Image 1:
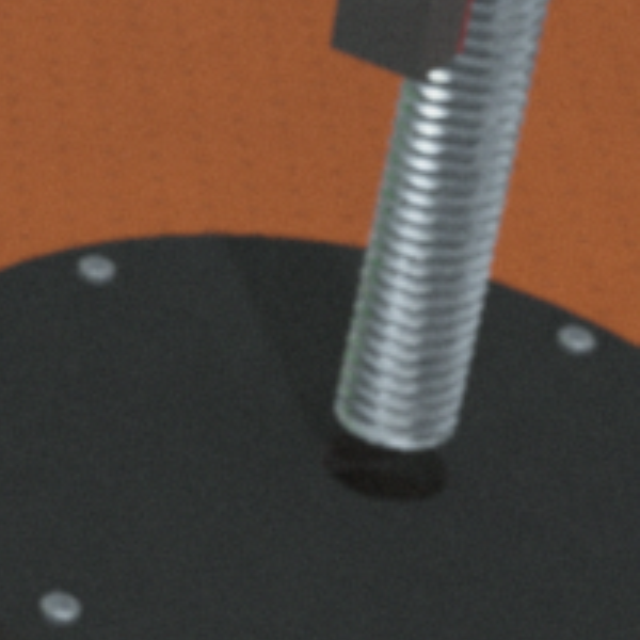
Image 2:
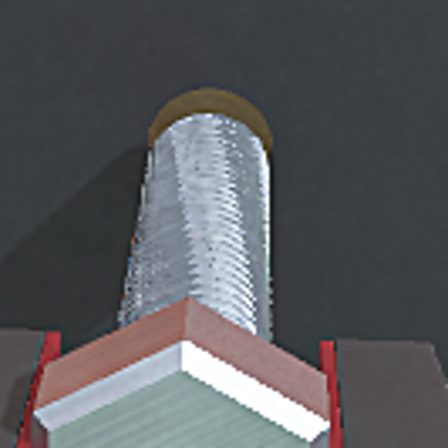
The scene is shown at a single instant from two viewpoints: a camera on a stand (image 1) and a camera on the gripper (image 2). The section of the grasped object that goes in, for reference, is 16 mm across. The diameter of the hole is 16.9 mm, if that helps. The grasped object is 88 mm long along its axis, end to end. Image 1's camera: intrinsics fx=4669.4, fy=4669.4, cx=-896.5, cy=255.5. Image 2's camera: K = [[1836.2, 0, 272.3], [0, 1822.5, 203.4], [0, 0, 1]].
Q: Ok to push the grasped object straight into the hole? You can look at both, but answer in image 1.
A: Yes. It's lined up and straight, so guide it straight in.
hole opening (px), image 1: [385, 466]
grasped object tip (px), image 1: [393, 419]
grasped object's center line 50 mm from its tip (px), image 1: [463, 94]
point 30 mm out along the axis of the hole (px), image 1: [425, 277]
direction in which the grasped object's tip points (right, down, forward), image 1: [-0.03, 0.85, 0.52]
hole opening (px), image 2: [209, 149]
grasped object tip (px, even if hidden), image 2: [208, 168]
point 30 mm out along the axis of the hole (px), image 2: [203, 228]
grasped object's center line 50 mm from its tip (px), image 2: [194, 322]
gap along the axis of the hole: 7.5 mm
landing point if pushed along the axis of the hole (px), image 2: [210, 150]
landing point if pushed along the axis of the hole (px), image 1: [384, 465]
